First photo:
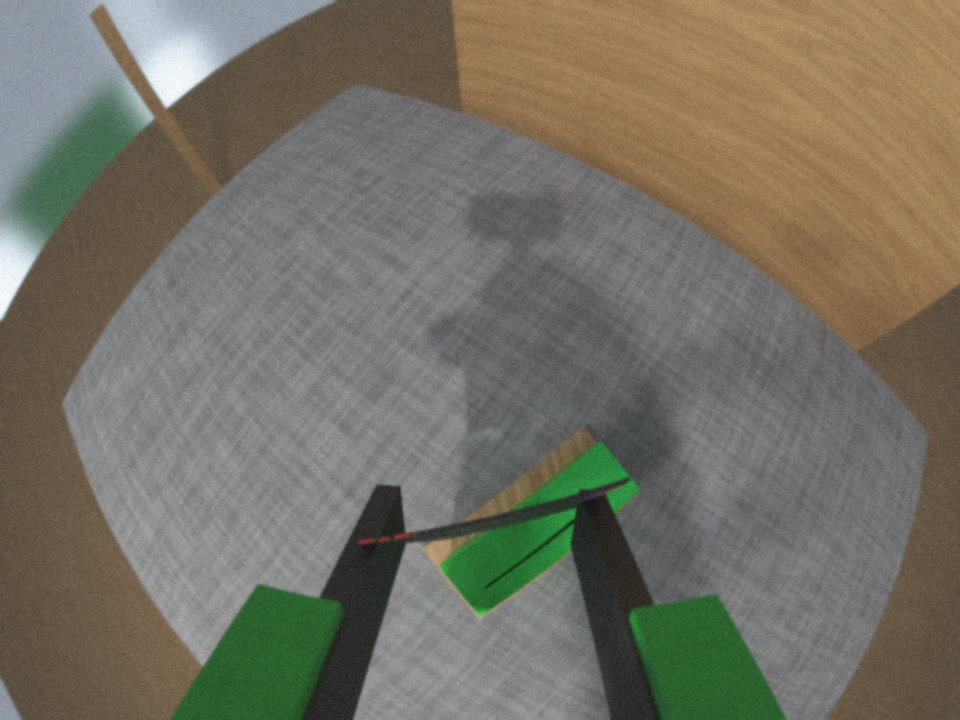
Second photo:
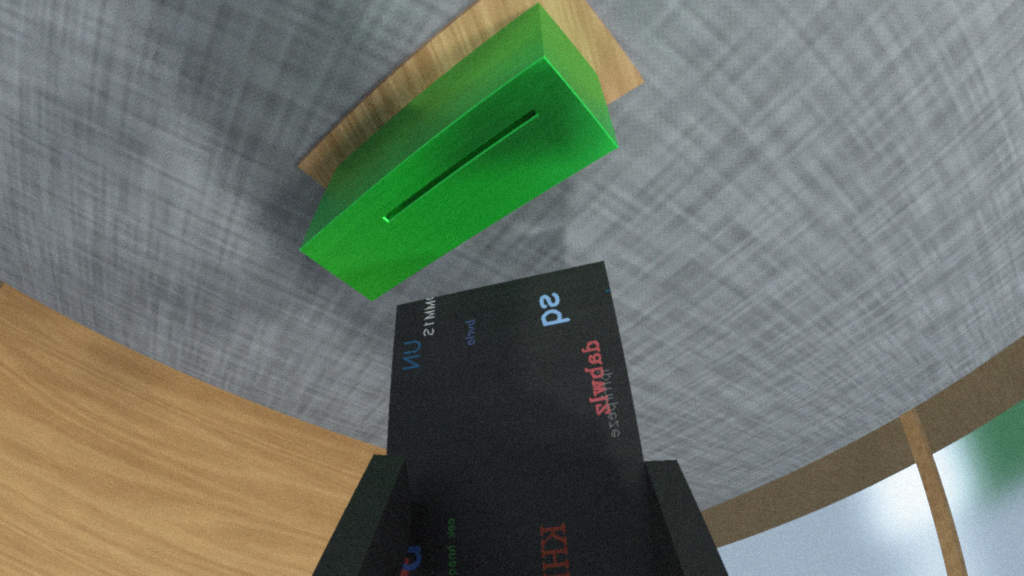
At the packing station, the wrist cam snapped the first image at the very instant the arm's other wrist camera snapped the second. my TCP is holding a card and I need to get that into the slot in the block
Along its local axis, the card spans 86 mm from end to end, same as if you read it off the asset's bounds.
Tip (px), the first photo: [508, 525]
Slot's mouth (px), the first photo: [532, 554]
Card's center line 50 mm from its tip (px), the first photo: [501, 522]
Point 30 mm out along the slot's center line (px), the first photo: [539, 564]
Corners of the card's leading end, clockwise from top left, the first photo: [446, 537], [570, 507], [571, 509], [446, 539]
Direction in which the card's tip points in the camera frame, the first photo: [0.11, 0.43, 0.90]
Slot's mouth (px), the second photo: [453, 169]
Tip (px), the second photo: [496, 284]
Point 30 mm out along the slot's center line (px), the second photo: [439, 245]
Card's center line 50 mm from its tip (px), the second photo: [507, 482]
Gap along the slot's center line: 26.9 mm
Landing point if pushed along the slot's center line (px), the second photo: [500, 215]
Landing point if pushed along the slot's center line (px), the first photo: [506, 521]
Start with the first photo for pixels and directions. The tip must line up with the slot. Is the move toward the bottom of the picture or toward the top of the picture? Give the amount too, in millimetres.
Down, 16.2 mm
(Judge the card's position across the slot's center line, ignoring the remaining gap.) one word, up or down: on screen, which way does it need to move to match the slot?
down
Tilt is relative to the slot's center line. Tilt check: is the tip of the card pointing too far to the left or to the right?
right
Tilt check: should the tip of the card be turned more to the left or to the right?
left
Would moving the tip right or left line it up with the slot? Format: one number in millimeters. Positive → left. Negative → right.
-11.6
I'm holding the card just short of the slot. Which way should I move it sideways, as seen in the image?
Right.
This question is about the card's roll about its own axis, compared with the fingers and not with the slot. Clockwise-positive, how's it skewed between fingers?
-14°
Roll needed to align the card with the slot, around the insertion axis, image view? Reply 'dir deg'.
ccw 24
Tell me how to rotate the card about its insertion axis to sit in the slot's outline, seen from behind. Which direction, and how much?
Counterclockwise, 24 degrees
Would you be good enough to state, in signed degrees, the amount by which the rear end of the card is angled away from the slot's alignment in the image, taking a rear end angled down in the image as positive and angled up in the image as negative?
-5°
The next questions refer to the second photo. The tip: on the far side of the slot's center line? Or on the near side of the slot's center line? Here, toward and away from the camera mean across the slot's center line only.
Far side
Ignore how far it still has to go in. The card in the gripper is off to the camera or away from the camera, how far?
Away from the camera, 14.0 mm.
